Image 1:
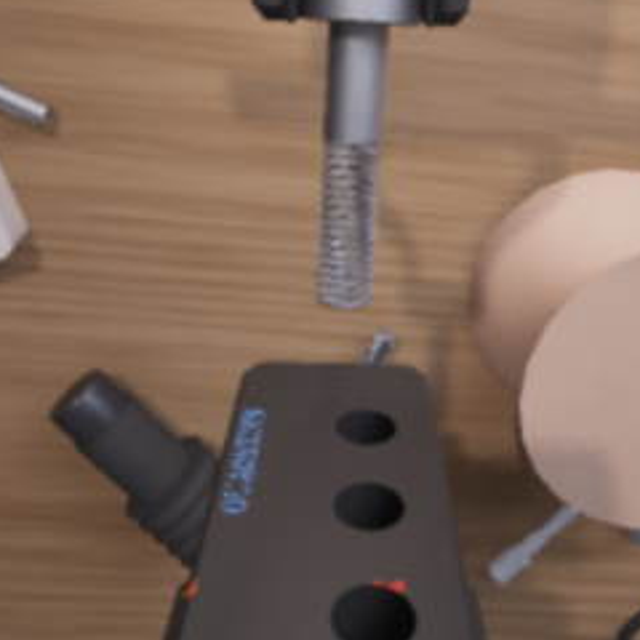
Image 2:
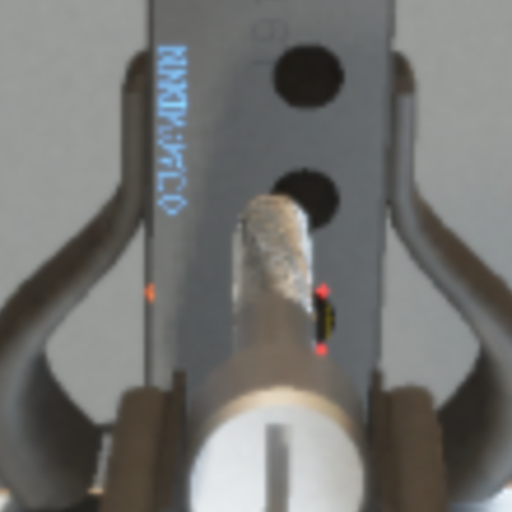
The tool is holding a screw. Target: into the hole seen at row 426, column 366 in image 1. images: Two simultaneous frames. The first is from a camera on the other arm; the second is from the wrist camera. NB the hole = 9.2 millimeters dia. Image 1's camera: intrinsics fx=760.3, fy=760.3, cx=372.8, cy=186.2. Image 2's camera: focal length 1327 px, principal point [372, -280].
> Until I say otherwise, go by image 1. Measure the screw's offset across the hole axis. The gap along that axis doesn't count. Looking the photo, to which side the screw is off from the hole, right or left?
Left

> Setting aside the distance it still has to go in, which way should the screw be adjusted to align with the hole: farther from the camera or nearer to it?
Farther

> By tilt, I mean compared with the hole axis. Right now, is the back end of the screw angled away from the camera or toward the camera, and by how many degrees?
Away from the camera, 6.4 degrees
